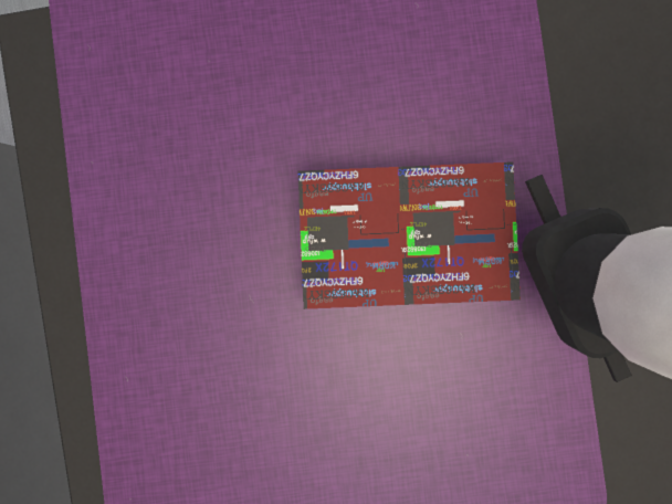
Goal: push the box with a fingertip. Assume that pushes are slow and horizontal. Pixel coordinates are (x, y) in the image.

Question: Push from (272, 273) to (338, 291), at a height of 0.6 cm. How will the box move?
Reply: It slides, and turns counterclockwise by about 20° (seen from above).
